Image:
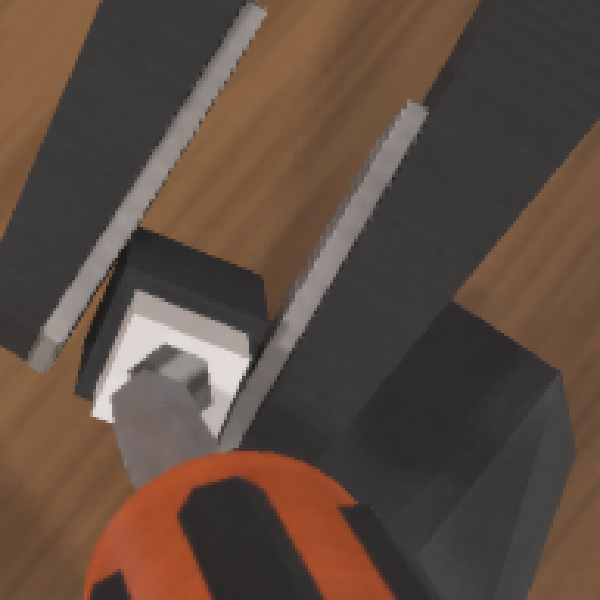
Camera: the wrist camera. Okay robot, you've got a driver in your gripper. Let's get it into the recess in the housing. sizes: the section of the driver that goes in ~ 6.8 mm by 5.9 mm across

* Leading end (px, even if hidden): (149, 408)
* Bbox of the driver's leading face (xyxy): [115, 374, 182, 441]
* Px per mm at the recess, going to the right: 12.3
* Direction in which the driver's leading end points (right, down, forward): [-0.18, -0.25, 0.95]

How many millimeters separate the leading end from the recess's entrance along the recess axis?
Can't tell exactly when looking along the axis: about 0 to 19 mm. A look from the side would settle it.
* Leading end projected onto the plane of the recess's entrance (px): (150, 384)

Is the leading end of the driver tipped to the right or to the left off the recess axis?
Left

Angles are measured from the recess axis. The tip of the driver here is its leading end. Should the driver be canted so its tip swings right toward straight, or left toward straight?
Right

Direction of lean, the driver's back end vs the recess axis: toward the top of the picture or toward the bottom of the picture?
Down

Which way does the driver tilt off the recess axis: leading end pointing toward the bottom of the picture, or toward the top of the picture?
Up

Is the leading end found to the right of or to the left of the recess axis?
Left

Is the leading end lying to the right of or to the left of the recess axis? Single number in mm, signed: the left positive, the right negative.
1.6
